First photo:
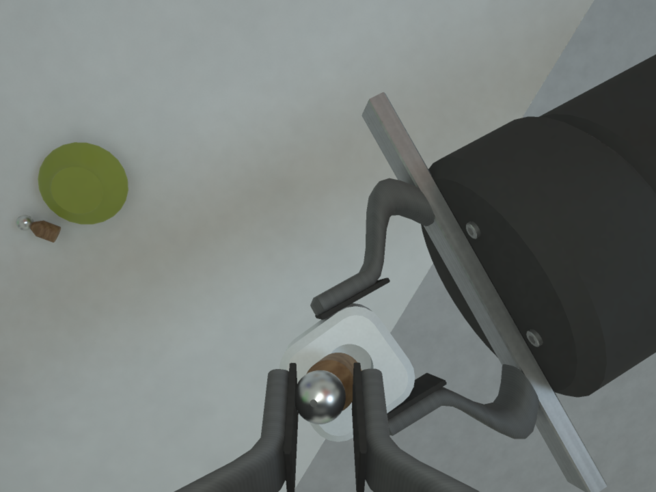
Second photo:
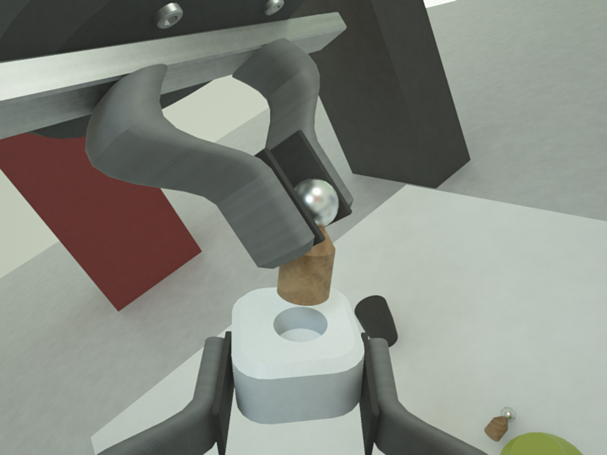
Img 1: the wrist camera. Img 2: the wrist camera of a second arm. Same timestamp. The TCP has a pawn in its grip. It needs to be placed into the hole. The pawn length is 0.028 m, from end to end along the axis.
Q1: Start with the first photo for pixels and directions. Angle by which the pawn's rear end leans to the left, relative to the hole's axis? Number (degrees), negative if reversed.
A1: 12
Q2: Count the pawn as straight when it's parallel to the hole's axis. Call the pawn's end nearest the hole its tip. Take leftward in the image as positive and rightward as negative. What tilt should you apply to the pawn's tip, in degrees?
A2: 12°
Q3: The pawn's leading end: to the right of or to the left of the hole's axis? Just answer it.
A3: Left
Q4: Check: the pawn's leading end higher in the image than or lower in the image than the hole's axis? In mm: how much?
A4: 1.0 mm lower
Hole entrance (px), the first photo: [349, 368]
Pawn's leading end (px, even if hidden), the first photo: [339, 376]
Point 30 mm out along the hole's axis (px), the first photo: [356, 395]
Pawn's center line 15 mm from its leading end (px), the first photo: [326, 389]
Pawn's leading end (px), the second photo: [302, 294]
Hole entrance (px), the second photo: [300, 323]
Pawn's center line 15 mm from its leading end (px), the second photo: [309, 234]
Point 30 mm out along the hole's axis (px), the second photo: [300, 208]
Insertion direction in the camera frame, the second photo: [0.00, 0.88, 0.48]
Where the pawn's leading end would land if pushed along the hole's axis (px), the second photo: [302, 315]
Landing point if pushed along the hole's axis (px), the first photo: [338, 371]
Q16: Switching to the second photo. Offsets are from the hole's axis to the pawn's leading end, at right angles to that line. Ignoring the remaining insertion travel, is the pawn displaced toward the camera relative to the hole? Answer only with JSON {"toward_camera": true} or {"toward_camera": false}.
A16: {"toward_camera": false}
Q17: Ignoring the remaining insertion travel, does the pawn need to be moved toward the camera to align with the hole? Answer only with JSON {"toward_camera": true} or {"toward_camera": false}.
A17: {"toward_camera": true}
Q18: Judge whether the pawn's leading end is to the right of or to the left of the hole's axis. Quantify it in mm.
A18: 0.6 mm right
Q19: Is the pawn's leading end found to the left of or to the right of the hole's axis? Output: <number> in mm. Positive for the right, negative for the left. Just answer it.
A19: 0.6
